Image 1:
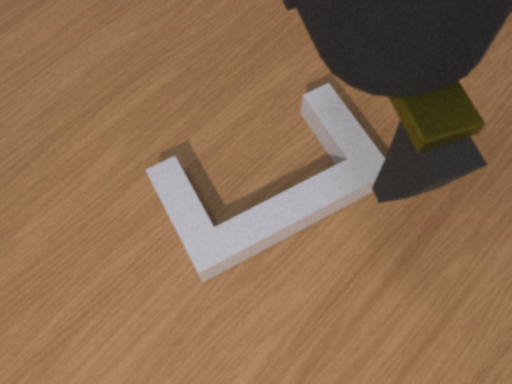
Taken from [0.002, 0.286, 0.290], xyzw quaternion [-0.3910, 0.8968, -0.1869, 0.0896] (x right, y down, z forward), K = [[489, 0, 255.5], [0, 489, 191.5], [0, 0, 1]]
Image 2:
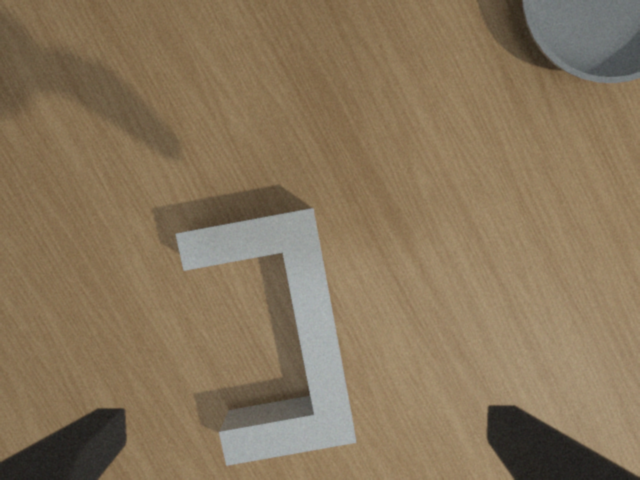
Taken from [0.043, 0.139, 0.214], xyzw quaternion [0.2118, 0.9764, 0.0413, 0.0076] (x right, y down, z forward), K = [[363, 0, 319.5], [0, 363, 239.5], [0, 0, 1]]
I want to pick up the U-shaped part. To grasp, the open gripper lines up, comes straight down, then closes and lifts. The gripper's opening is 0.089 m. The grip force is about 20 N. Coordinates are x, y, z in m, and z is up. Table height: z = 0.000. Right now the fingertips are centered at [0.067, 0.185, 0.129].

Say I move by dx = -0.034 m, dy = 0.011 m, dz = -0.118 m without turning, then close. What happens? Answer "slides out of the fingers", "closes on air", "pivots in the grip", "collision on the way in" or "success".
collision on the way in

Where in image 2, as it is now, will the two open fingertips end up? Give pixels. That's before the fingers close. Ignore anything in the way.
[298, 296] and [454, 295]

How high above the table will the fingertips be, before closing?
0.011 m

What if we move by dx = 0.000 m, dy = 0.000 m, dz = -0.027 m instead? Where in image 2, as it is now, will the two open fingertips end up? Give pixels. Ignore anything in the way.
[170, 375] and [448, 373]

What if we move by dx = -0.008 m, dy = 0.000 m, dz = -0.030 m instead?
[195, 362] and [466, 359]

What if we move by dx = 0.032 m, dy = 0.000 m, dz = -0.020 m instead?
[67, 427] and [359, 424]

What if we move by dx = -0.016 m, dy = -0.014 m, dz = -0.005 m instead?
[165, 341] and [513, 338]
